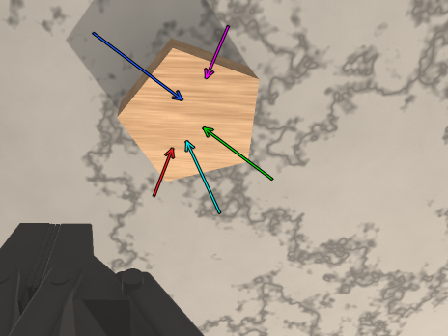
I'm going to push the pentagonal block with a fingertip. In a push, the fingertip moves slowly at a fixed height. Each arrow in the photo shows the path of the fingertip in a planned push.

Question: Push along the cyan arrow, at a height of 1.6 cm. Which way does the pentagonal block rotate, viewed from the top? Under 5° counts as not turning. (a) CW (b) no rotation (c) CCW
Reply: a
